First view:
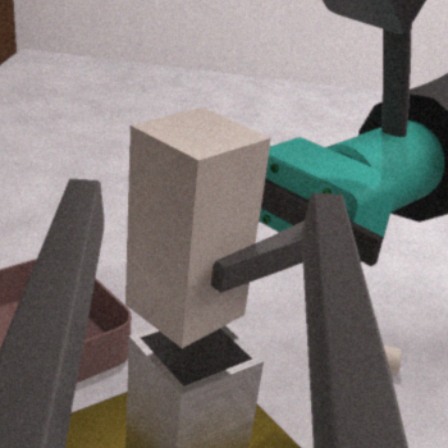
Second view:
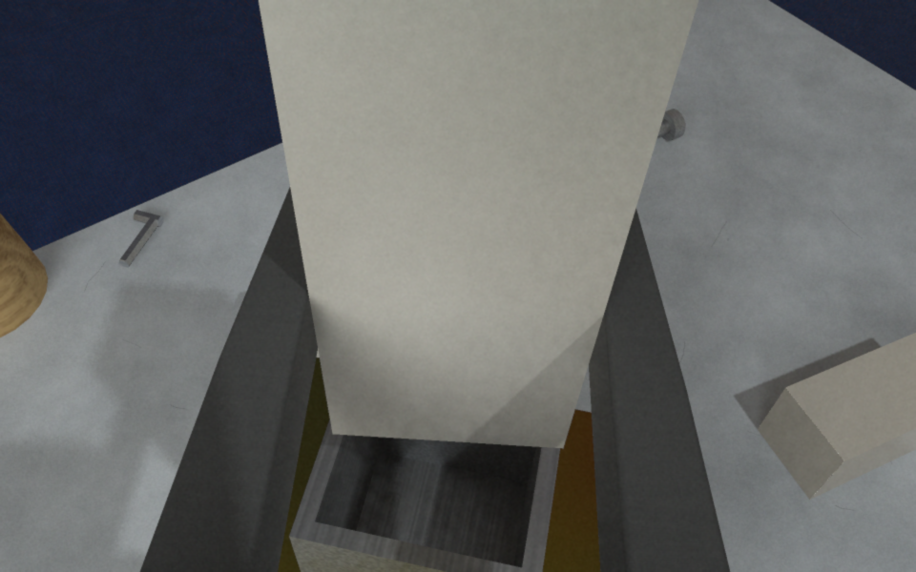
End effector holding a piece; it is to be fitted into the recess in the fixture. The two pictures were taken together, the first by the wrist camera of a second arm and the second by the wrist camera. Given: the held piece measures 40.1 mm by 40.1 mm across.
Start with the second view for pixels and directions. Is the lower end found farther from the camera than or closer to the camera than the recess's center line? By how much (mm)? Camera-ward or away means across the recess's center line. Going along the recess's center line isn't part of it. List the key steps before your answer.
The second view: lower end at [453, 345], recess at [440, 450]
The first view: lower end at [185, 310], recess at [195, 348]
Let g be the gap along the axis, d the offset away from the second view's camera, and s the offset to the right in the second view
s ≈ 1.6 mm
In the second view it looks 19.4 mm out along the axis: 0.45 g + 0.89 d - 0.01 s = 19.4
In the first view it looks 17.3 mm out along the axis: 0.77 g - 0.46 d + 0.43 s = 17.3
Solving: g = 26.6 mm, d = 8.4 mm
So: Farther, 8.4 mm
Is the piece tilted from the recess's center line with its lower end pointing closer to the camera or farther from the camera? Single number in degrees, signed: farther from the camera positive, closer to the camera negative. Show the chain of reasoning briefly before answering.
If it were straight, the piece would be seen about 34° from end-on
It's seen about 34° from end-on
Its back end leans 34 - 34 = 0°
So: 0
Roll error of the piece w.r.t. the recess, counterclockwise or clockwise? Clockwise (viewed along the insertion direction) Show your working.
Across its lower end, its midline runs from [347, 339] to [559, 352]
Matched to the recess, that would run from [351, 325] to [558, 366]
So it's rolled about 9° counterclockwise
So: Counterclockwise
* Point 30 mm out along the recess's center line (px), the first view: [200, 299]
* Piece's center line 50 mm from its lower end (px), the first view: [193, 217]
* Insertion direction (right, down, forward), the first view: [-0.08, 0.83, 0.55]
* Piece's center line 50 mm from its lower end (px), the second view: [465, 147]
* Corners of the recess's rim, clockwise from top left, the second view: [371, 350], [551, 386], [522, 567], [314, 521]
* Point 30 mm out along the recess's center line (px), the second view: [443, 373]
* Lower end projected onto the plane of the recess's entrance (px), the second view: [449, 414]
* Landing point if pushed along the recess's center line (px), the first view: [181, 353]
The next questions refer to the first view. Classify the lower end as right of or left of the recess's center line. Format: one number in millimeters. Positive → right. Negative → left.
-6.9
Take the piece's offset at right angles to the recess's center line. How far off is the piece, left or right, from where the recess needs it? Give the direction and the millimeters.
6.9 mm left
